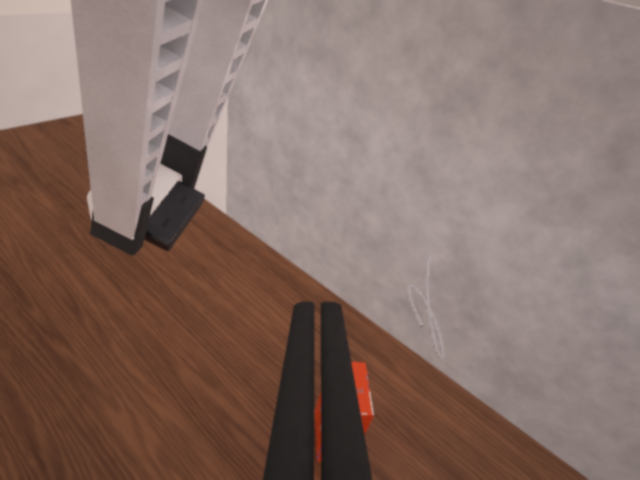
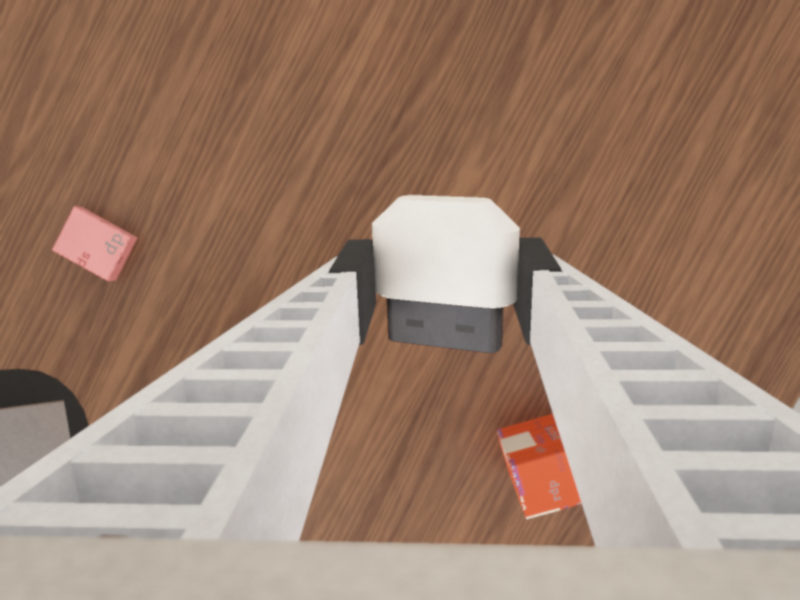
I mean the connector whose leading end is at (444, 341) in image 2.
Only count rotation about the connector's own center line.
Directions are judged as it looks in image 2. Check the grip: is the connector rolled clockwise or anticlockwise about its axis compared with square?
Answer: Clockwise
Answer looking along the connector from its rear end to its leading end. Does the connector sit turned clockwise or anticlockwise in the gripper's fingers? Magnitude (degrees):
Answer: Clockwise, 17 deg
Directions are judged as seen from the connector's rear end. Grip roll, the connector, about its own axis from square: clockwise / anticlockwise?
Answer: Clockwise
